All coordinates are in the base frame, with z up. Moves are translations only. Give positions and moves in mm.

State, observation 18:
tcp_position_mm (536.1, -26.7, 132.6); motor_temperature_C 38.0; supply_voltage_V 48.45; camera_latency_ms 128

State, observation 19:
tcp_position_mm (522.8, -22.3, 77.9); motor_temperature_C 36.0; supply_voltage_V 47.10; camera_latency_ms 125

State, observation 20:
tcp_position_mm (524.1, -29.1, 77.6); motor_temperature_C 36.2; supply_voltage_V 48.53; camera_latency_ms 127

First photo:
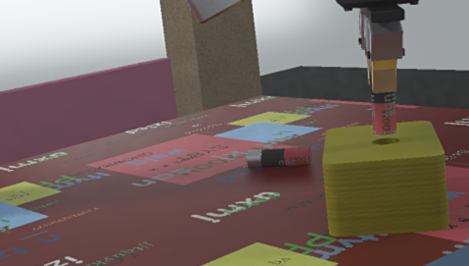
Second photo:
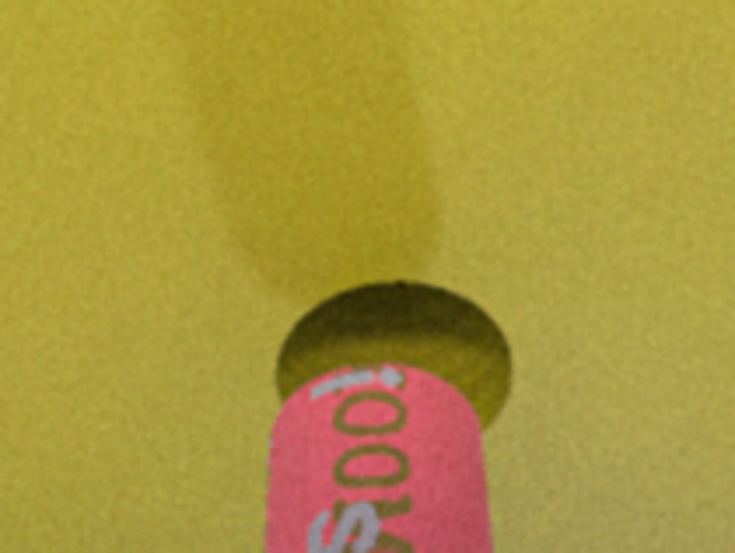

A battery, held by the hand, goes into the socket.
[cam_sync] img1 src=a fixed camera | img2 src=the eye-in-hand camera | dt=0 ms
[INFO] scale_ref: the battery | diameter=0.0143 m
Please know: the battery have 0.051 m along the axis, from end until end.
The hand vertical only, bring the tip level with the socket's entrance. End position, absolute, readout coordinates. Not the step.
(524.1, -29.1, 71.8)
